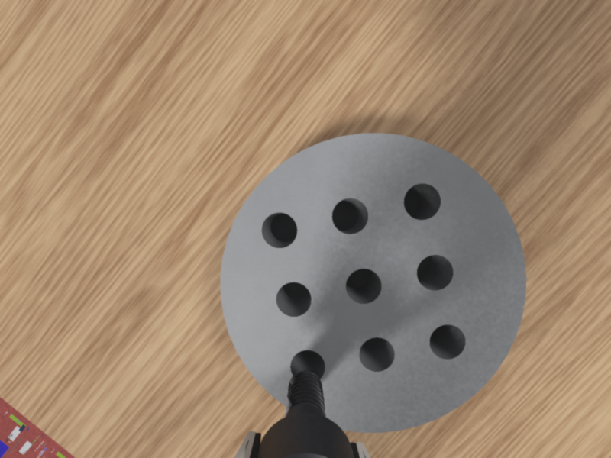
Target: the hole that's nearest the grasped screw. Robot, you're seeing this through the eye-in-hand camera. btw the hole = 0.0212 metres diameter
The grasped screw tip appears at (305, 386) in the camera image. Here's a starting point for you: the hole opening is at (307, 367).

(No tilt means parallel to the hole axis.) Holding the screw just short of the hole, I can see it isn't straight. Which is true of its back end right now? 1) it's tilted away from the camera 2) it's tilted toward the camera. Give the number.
2

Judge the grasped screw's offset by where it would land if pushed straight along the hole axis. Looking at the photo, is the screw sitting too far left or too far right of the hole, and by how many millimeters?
Too far left, 1.0 mm

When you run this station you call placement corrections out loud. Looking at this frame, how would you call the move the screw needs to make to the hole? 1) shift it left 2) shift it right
2

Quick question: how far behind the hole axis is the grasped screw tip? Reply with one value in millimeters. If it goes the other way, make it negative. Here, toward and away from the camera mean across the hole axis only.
6.4

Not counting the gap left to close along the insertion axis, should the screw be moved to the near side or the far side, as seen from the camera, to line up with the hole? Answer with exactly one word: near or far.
near
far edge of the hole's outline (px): (307, 383)
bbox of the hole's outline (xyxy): [290, 350, 325, 383]
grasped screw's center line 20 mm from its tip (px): (305, 412)
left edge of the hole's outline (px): (290, 366)
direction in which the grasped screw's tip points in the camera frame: [0.00, 0.00, 1.00]
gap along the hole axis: 8.4 mm
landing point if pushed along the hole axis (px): (305, 377)
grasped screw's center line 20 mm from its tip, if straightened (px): (304, 414)
